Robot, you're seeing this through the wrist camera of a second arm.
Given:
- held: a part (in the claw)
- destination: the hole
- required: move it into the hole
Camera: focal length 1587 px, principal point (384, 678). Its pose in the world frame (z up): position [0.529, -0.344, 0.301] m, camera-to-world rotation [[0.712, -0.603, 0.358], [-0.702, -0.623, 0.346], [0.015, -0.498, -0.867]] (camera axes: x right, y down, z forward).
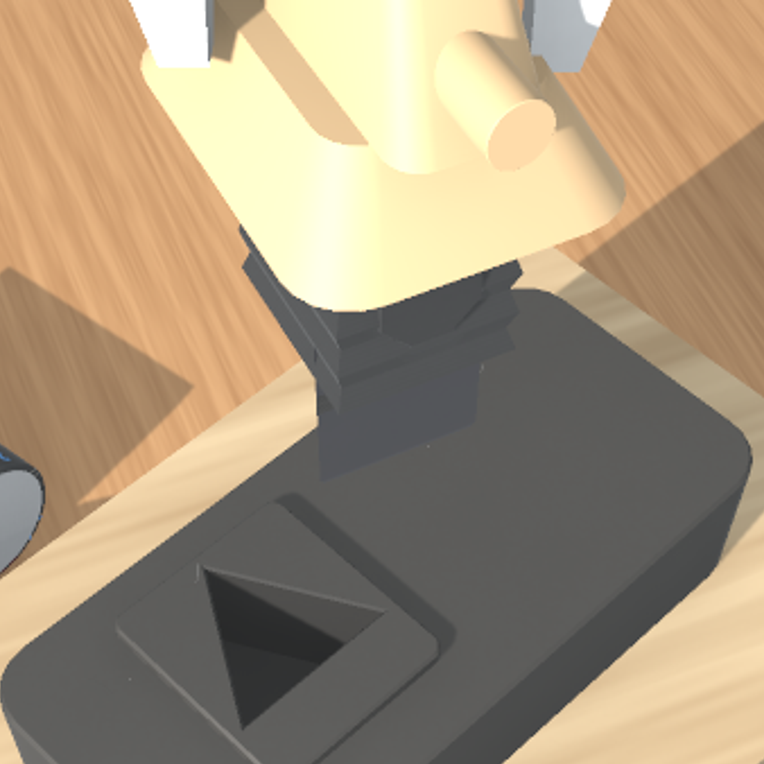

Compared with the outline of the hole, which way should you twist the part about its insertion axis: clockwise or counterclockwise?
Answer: Twist it counterclockwise.
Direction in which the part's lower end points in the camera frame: [0.00, 0.55, 0.84]
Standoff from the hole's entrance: 28.4 mm
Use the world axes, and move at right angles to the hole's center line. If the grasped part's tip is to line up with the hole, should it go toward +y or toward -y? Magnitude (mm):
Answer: +y, 1.5 mm
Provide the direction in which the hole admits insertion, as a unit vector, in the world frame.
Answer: [0.00, 0.00, -1.00]
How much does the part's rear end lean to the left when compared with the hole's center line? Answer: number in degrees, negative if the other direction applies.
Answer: 1
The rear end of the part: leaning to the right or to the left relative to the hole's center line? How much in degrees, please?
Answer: Left, 1 degree
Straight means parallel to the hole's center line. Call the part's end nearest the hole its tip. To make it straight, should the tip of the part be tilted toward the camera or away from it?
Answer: The tip should be tilted 3° away from the camera.
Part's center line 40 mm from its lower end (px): (375, 106)
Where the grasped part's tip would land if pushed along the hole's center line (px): (373, 570)
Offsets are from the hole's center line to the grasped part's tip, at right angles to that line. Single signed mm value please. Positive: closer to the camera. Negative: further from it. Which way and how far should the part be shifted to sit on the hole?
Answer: 8.7
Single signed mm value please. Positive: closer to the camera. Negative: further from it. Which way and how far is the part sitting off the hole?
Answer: -8.7
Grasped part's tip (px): (376, 422)
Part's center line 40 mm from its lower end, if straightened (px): (381, 124)
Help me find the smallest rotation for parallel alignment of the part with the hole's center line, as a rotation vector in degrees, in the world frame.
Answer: [3, -2, 0]
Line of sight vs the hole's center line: 32 degrees
